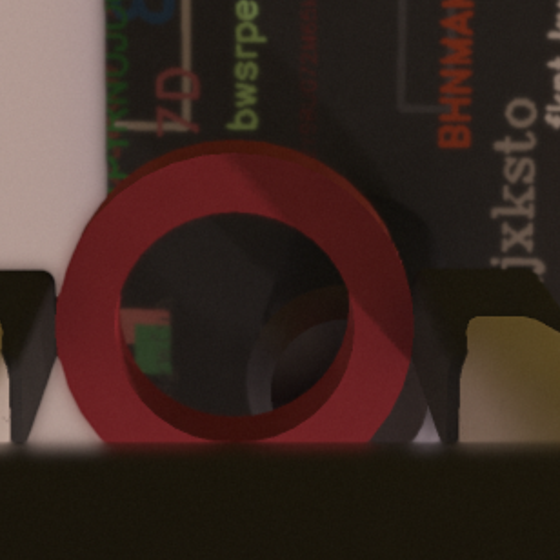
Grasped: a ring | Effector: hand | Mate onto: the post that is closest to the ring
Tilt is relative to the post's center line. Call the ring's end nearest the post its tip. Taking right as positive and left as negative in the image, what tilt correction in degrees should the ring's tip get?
7°
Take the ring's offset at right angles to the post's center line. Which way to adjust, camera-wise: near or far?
Far.
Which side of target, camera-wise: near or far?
Near.
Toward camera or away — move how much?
4.8 mm away from the camera.
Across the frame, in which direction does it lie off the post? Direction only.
left
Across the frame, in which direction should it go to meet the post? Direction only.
right
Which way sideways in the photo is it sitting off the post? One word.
left
